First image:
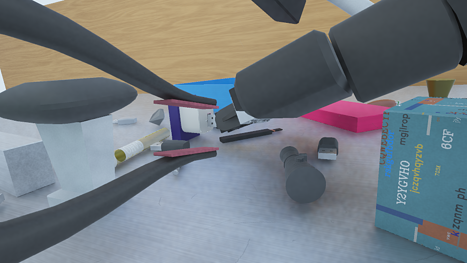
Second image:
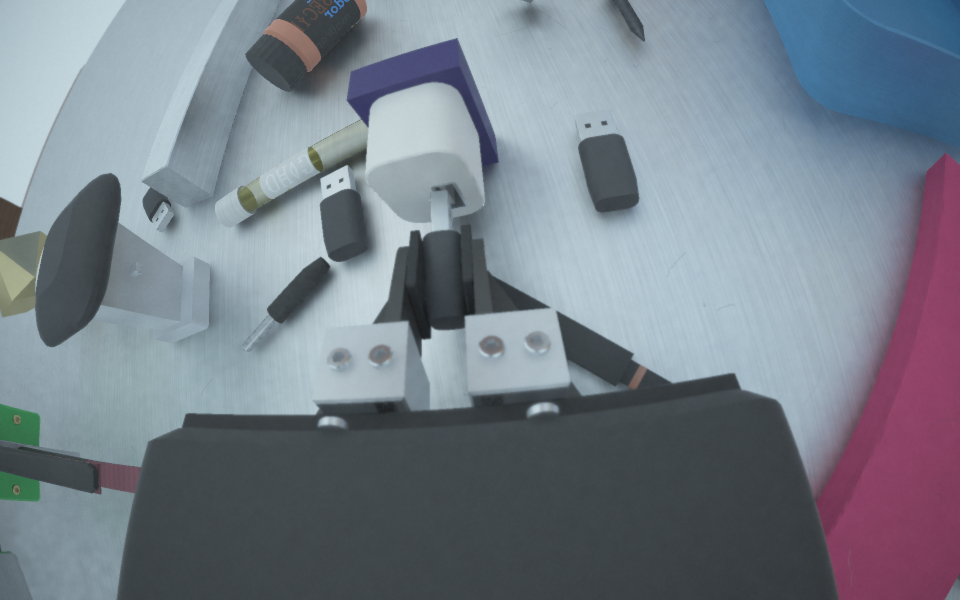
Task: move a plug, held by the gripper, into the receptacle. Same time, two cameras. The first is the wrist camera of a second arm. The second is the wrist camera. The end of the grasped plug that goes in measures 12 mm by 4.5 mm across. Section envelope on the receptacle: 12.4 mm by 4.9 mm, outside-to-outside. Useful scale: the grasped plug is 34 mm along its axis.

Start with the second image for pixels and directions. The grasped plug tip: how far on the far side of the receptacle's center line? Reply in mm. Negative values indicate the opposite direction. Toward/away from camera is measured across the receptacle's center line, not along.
1.1
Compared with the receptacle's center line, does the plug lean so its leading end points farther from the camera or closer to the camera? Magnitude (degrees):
0°
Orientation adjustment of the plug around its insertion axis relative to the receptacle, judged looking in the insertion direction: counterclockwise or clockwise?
counterclockwise
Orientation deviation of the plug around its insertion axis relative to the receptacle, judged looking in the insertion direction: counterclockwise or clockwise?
clockwise
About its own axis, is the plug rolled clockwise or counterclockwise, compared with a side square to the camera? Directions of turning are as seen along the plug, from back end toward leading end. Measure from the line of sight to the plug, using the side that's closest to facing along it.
Counterclockwise
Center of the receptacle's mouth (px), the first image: (209, 119)
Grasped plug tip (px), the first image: (208, 120)
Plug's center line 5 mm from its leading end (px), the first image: (212, 120)
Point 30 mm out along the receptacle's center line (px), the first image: (235, 121)
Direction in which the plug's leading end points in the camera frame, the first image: [-0.87, -0.06, 0.49]
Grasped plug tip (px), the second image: (441, 201)
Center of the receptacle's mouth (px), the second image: (450, 197)
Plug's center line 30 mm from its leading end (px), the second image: (448, 309)
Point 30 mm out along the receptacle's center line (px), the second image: (457, 305)
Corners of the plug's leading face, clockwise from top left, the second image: (429, 191), (447, 189), (452, 211), (436, 213)
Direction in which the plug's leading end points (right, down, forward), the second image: [-0.09, -0.95, 0.30]
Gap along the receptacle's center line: 0.7 mm
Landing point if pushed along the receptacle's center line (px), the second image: (441, 199)
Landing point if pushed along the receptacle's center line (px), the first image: (208, 120)
